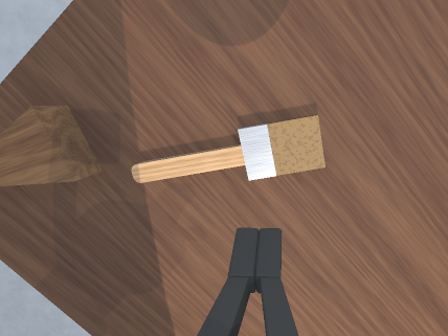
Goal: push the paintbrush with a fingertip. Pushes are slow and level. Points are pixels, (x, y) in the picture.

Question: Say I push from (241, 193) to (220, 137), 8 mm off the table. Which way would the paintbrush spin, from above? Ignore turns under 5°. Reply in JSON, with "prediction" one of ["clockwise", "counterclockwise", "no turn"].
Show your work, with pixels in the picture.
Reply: In the picture, it goes mostly up.
The center of mass is at (245, 154).
The push's line passes left of the center of mass.
Pushing up, left of the center of mass, turns it clockwise.
Answer: {"prediction": "clockwise"}
